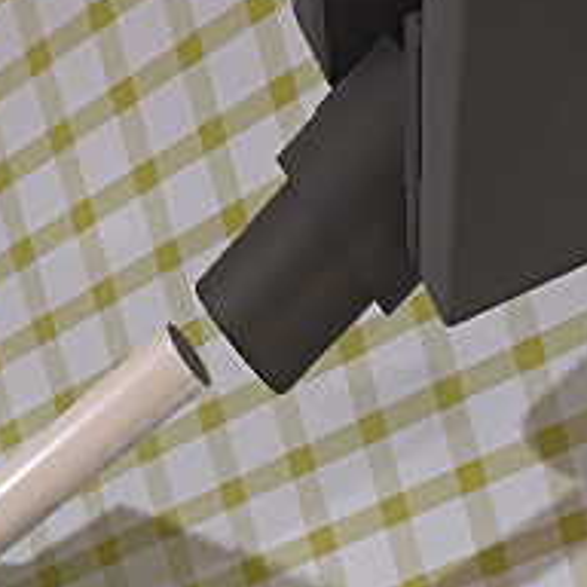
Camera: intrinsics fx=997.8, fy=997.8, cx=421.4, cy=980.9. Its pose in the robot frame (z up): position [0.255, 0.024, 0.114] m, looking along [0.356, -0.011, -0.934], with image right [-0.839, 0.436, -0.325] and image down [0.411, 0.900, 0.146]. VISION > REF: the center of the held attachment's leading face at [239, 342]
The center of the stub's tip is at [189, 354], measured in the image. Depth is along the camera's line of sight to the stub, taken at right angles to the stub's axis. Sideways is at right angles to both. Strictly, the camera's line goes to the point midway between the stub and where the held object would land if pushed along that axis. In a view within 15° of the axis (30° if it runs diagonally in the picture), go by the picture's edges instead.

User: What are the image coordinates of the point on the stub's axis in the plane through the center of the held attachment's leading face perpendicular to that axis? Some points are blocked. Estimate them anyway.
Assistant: [211, 335]
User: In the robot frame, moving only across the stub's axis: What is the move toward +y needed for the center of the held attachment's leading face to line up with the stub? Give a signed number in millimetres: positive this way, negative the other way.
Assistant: 3.0
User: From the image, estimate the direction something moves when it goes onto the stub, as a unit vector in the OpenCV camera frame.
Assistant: [-0.84, 0.41, 0.36]
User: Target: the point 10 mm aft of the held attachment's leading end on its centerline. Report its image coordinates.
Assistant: [320, 254]
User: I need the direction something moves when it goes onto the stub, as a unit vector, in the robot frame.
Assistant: [1.00, 0.00, 0.00]
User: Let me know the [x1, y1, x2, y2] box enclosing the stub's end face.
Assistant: [166, 323, 210, 385]
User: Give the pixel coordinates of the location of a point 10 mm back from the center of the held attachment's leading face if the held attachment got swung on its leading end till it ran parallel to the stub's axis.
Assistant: [329, 268]
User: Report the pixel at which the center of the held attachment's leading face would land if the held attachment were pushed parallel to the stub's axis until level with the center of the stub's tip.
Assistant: [218, 360]
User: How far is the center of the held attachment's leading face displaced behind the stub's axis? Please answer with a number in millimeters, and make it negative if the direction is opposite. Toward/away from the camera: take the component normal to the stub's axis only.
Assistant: 7.7
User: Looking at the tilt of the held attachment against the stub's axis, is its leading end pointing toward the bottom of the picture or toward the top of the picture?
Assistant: down
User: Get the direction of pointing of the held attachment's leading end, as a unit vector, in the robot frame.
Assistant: [0.99, 0.14, 0.00]
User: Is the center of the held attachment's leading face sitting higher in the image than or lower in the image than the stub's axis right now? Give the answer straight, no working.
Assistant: lower
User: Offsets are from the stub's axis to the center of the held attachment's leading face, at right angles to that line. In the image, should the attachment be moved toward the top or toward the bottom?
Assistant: Top
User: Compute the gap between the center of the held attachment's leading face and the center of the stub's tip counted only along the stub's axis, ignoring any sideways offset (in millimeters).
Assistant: 2.5
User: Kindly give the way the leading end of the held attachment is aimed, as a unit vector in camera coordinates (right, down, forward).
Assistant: [-0.77, 0.54, 0.35]
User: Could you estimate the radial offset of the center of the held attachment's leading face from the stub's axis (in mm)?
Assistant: 7.9
